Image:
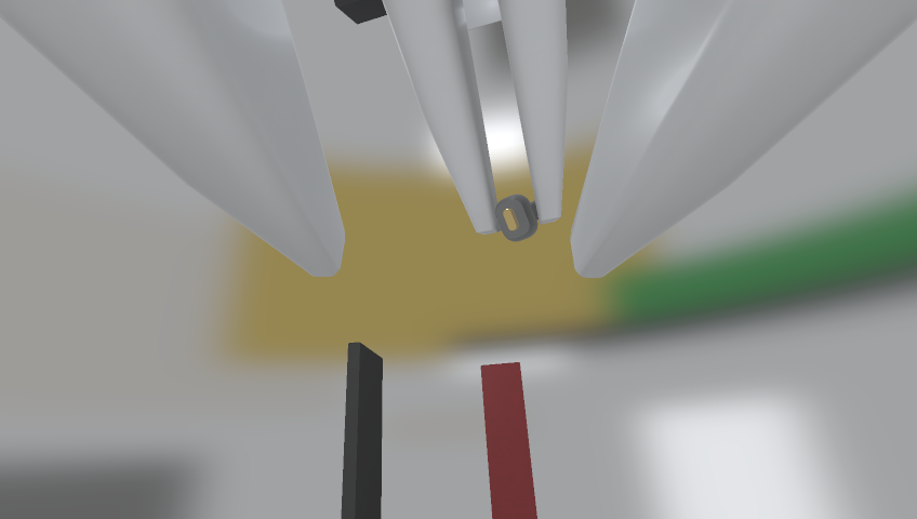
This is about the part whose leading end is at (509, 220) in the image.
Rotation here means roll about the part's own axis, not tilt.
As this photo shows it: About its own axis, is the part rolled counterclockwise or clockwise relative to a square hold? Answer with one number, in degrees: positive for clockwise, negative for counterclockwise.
-11
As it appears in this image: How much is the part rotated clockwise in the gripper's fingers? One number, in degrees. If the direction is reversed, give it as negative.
-11
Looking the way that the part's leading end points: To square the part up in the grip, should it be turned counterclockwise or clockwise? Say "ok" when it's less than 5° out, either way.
Counterclockwise
